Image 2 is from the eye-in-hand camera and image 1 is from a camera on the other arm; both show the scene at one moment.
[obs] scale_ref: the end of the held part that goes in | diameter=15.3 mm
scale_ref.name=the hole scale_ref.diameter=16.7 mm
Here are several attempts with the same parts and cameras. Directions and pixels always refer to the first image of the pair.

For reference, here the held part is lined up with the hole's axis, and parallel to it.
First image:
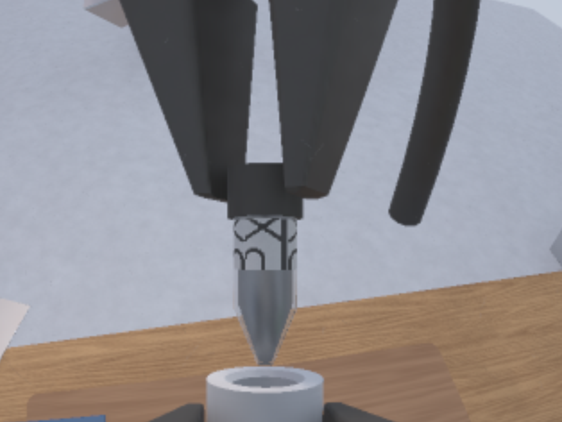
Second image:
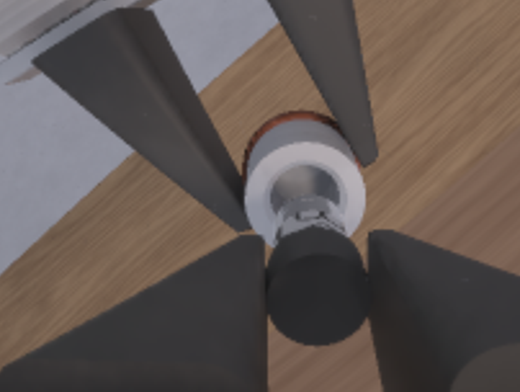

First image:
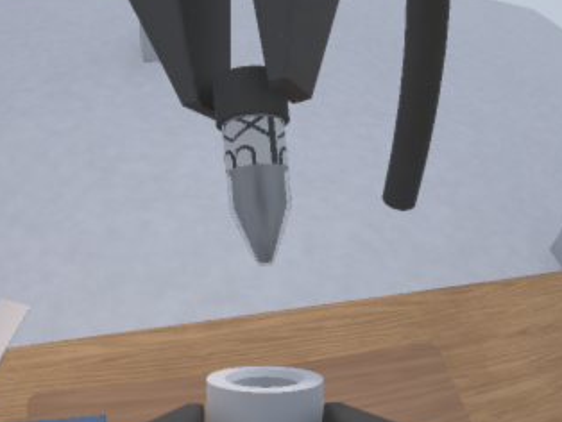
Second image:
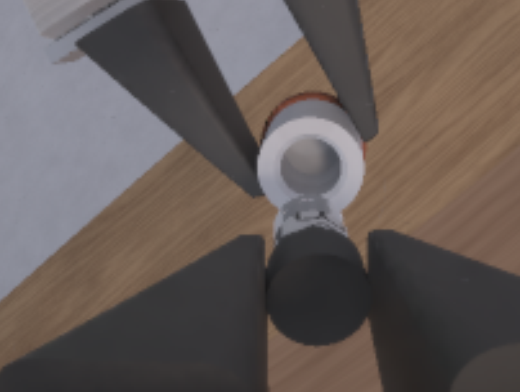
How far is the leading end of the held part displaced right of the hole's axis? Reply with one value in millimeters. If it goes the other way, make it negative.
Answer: 0.0
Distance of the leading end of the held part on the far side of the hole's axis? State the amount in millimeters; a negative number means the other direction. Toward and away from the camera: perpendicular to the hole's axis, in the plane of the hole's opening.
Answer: -0.1
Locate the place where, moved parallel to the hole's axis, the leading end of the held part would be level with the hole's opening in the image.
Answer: (265, 377)

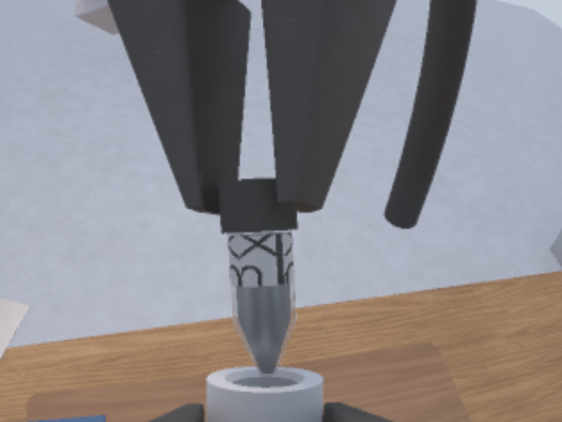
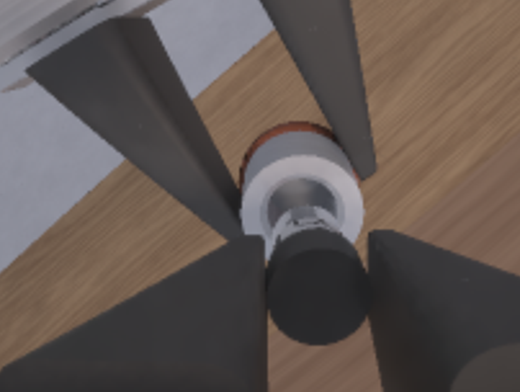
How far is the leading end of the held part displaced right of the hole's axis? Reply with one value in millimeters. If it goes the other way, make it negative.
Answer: 0.6
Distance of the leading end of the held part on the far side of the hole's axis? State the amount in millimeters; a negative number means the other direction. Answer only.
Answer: 1.7
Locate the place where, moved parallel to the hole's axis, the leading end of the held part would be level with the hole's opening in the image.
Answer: (267, 376)

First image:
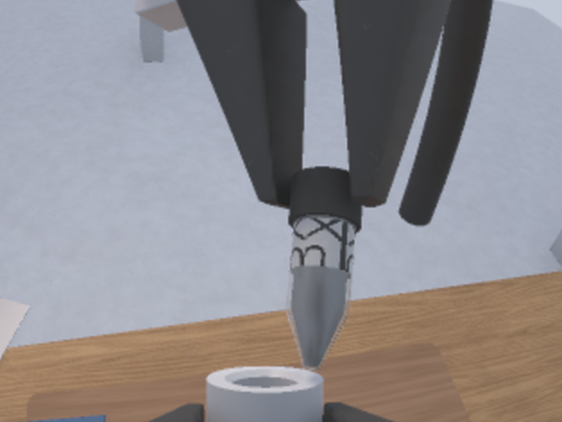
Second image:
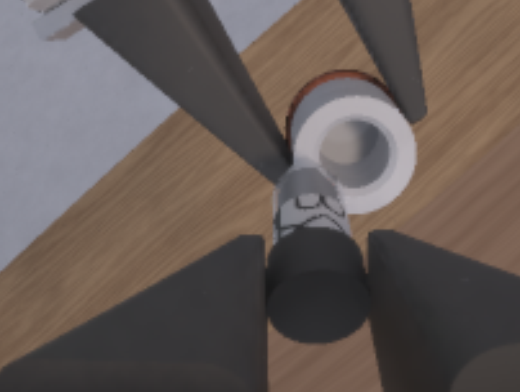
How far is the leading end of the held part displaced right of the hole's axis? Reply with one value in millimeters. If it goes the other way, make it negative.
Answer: 11.2
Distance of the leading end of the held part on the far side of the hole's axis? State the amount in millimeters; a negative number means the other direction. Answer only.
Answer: -4.5
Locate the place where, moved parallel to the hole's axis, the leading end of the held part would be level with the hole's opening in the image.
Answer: (311, 382)

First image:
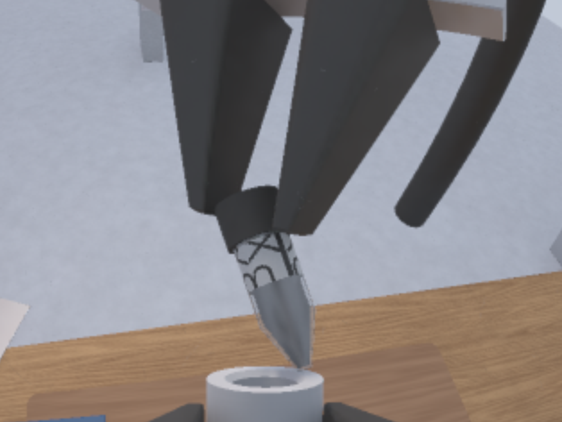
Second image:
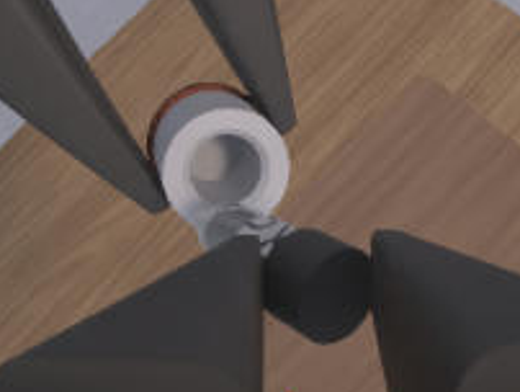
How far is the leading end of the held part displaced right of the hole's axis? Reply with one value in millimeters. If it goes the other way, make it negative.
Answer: 10.0
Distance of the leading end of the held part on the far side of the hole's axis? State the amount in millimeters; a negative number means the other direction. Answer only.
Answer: 6.4
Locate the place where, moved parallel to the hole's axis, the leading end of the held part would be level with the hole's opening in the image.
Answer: (304, 372)
